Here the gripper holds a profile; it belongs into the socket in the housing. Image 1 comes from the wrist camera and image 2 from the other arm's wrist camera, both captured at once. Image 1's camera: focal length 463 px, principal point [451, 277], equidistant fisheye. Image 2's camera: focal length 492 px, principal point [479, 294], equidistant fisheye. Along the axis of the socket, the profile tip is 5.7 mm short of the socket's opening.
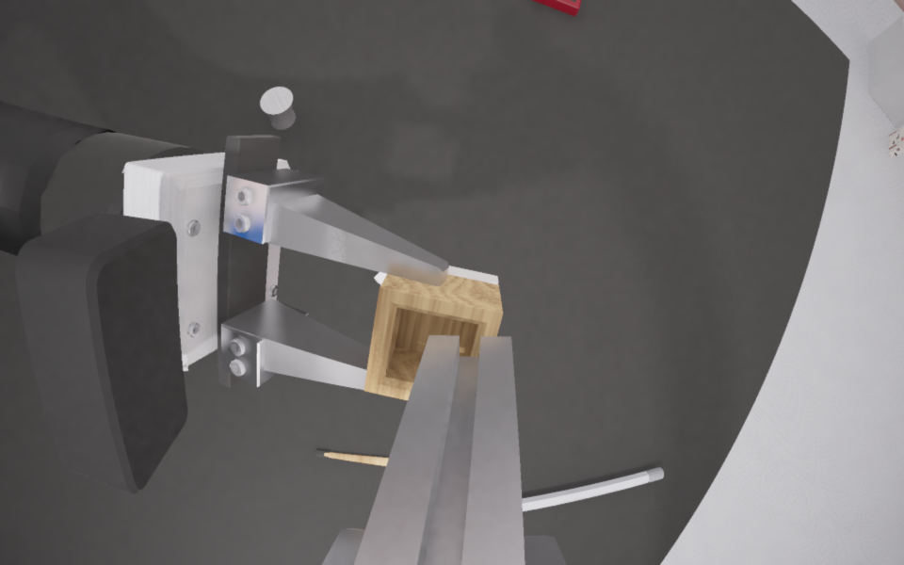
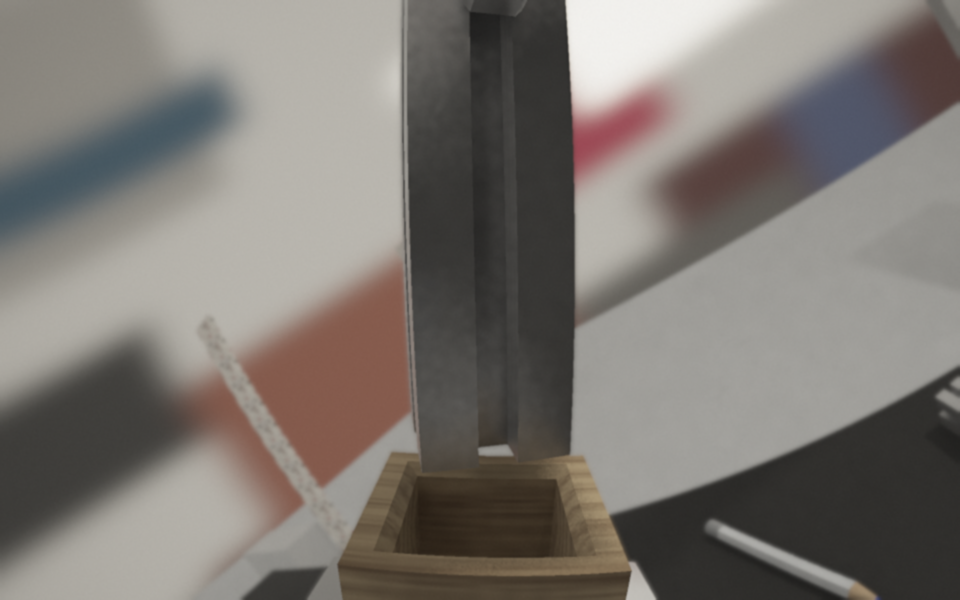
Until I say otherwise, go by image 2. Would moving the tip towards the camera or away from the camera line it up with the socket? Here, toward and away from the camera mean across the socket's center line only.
towards
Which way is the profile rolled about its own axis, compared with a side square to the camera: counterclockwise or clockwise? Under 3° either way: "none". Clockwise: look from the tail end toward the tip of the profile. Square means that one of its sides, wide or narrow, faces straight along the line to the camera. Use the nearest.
counterclockwise
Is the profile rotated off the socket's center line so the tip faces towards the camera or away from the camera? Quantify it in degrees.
away, 3°
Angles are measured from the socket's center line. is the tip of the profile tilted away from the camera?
yes
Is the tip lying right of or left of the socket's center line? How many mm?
left, 0.6 mm
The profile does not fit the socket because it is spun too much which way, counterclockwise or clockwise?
counterclockwise
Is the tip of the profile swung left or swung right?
It's swung right.
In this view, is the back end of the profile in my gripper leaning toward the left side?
Yes
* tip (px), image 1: [470, 372]
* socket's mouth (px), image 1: [429, 355]
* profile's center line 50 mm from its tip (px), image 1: [453, 517]
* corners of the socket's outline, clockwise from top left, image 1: [395, 310], [478, 327], [460, 396], [384, 380]
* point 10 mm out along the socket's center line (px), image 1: [426, 374]
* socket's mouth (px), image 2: [486, 503]
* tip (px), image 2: [482, 434]
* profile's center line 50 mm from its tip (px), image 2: [475, 85]
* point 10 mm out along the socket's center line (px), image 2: [487, 434]
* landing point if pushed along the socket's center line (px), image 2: [482, 468]
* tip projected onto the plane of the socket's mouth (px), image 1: [470, 361]
